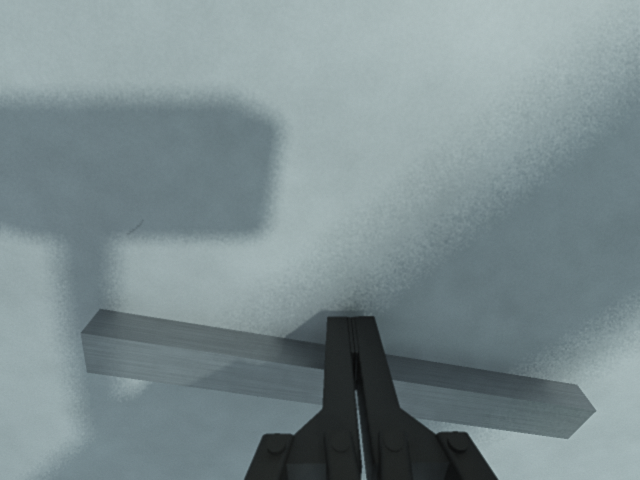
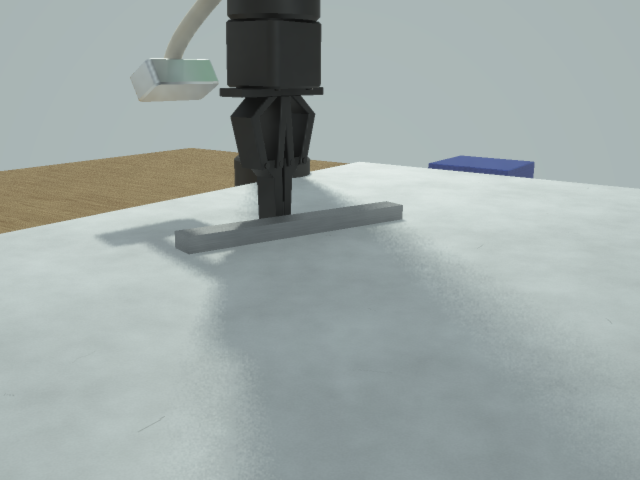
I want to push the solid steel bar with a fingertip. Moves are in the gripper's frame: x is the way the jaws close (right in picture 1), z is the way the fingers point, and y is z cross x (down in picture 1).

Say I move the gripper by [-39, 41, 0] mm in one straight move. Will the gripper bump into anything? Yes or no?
Yes

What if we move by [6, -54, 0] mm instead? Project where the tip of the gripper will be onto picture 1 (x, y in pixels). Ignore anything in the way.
[375, 197]
